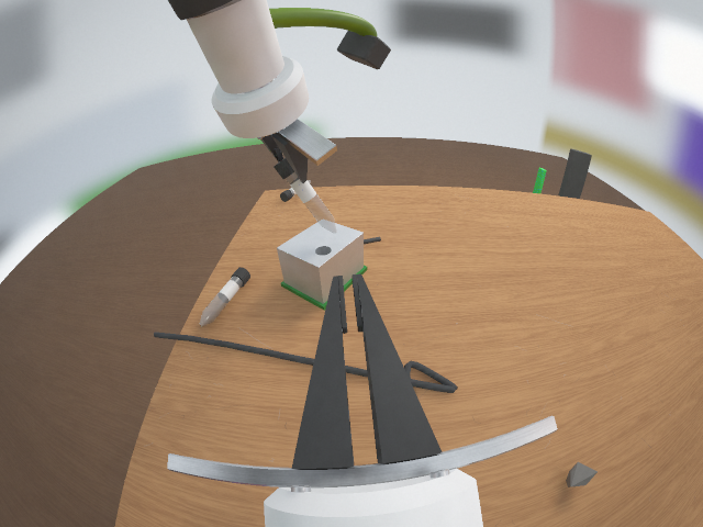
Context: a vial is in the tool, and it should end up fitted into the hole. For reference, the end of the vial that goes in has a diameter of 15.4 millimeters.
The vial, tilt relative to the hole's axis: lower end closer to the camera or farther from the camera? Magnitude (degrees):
7° closer
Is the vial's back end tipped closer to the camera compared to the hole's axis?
No
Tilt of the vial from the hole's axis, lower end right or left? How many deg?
30° right
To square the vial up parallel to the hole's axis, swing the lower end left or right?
Left
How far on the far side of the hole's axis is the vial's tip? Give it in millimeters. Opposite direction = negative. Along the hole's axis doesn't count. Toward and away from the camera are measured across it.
+11.8
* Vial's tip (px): (335, 232)
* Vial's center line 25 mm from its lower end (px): (320, 212)
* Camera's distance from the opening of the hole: 27.0 cm
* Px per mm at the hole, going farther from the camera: 0.6
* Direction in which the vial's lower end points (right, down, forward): [0.53, 0.71, 0.47]
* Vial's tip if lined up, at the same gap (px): (322, 239)
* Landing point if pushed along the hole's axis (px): (335, 243)
